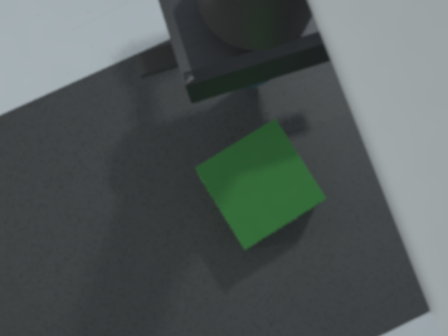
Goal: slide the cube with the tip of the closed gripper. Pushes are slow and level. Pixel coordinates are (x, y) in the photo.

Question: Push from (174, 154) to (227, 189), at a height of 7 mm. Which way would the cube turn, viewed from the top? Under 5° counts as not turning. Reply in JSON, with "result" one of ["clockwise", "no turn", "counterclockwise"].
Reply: {"result": "counterclockwise"}
